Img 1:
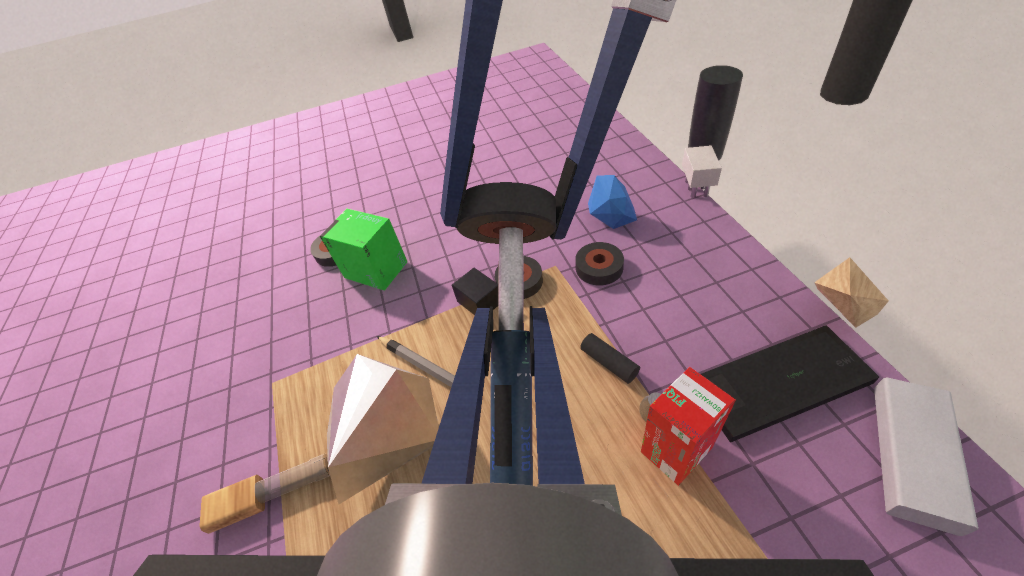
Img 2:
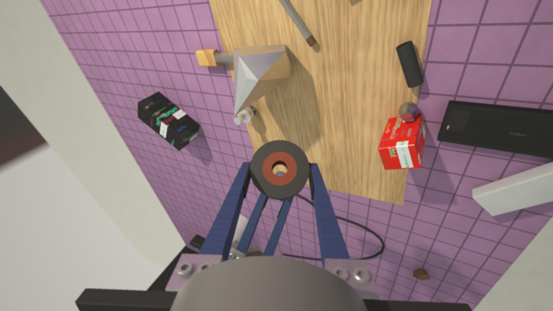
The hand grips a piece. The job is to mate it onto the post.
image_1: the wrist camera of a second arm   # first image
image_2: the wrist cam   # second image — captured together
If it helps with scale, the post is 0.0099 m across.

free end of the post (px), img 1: [510, 231]
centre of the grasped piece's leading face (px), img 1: [506, 230]
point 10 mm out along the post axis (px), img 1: [510, 207]
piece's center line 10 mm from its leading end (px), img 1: [506, 207]
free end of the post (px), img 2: [280, 177]
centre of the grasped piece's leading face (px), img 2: [279, 171]
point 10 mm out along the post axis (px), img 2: [280, 175]
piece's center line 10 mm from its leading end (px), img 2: [279, 168]
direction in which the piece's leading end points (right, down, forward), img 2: [0.03, 0.27, 0.96]
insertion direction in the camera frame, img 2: [0.04, 0.27, 0.96]
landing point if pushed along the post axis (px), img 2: [280, 172]
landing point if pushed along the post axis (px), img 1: [506, 233]
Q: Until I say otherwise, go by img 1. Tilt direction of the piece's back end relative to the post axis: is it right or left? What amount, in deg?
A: 0°
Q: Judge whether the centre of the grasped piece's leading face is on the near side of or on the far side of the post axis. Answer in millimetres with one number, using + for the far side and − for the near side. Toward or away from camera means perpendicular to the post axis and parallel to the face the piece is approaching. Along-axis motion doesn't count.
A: 4
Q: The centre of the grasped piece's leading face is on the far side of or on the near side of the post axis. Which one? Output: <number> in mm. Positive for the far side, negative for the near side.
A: 4
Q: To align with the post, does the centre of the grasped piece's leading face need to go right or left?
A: right
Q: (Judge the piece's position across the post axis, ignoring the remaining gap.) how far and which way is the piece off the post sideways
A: 2 mm left
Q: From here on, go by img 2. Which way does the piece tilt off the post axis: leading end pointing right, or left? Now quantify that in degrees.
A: 0°
